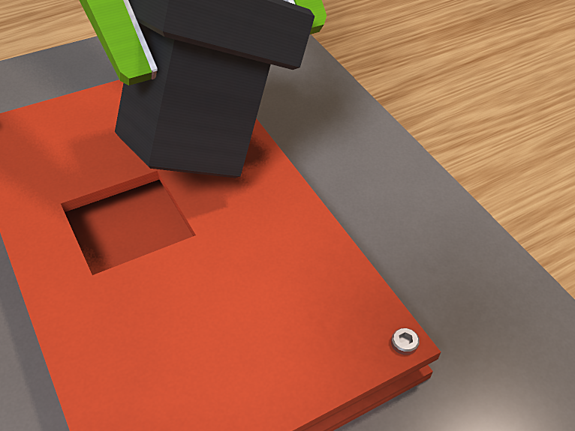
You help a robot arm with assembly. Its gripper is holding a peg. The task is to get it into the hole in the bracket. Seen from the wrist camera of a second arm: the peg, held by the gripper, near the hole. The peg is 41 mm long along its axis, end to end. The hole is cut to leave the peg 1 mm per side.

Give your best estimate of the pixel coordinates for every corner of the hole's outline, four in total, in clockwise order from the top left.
(60, 203), (157, 170), (196, 235), (92, 275)

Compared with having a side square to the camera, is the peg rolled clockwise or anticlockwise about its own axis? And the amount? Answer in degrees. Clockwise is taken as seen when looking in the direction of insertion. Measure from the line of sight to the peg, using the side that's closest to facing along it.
26 degrees anticlockwise

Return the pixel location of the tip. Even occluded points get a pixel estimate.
(176, 157)

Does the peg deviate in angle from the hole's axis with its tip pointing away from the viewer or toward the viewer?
Toward

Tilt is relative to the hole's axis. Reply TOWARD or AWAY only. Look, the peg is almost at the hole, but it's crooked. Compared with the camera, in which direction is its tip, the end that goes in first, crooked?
TOWARD

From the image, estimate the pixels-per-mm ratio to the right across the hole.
4.3

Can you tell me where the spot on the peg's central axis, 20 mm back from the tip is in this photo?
(195, 74)

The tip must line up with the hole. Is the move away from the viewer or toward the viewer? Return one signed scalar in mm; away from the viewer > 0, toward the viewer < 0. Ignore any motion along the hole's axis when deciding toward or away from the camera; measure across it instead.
-7.2

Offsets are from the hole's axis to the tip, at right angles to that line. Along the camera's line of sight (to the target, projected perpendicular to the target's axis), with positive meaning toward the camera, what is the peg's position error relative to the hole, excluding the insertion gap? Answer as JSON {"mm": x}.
{"mm": -7.2}

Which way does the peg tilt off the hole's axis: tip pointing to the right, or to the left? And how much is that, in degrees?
24 degrees left

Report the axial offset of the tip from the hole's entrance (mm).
9.9

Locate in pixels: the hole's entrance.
(127, 219)

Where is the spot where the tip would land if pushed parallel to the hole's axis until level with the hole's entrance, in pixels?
(182, 186)

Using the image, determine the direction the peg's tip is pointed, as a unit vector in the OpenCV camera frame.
[-0.30, 0.88, 0.37]

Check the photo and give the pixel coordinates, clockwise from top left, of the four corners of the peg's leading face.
(118, 136), (198, 147), (235, 178), (149, 168)
